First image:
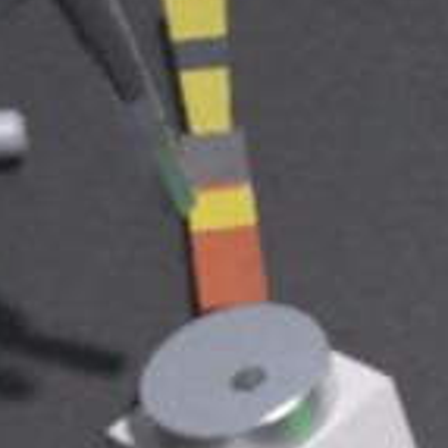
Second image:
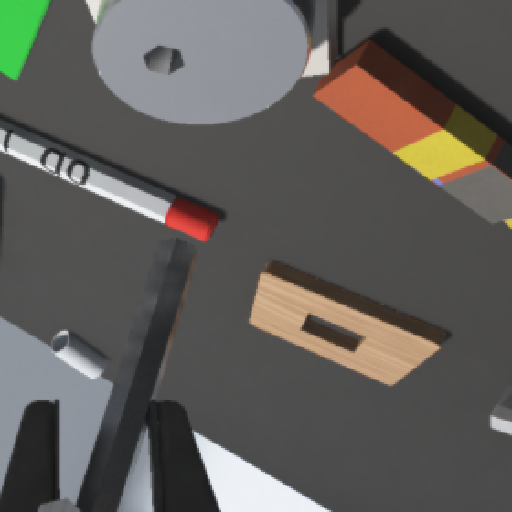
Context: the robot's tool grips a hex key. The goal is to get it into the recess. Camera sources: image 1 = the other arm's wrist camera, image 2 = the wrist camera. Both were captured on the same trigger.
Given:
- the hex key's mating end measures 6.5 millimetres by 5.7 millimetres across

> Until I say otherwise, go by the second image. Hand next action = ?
Swing the hex key's tail end 8 deg right and 4 deg farther from the camera, pivoting on its tip. Twist it 7 deg counterclockwise, as seen from its tail end. Shift the hex key 6.4 mm left and 0.8 mm closer to the camera. Then push it straight in.
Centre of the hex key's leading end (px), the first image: [180, 205]
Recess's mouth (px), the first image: [248, 379]
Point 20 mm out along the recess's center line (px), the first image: [212, 282]
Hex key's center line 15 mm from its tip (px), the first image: [147, 129]
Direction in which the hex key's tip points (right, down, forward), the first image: [0.26, 0.52, 0.81]
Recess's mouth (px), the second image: [163, 60]
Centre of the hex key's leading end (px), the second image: [178, 248]
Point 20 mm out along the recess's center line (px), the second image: [145, 174]
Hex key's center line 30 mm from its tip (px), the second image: [121, 435]
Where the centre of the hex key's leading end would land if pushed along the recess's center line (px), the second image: [204, 67]
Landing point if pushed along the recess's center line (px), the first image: [237, 358]
